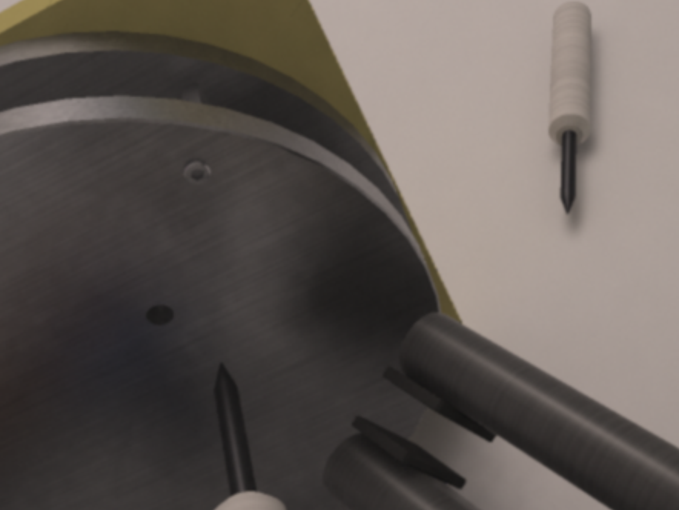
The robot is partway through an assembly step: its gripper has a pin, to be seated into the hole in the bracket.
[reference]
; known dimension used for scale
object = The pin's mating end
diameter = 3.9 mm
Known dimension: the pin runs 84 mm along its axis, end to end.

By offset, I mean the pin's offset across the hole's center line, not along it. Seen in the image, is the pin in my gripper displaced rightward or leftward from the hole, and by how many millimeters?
Rightward, 9.0 mm
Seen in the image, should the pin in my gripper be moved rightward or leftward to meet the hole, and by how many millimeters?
Leftward, 9.0 mm
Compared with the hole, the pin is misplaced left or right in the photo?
Right
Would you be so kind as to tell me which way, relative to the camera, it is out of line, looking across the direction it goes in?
Toward the camera
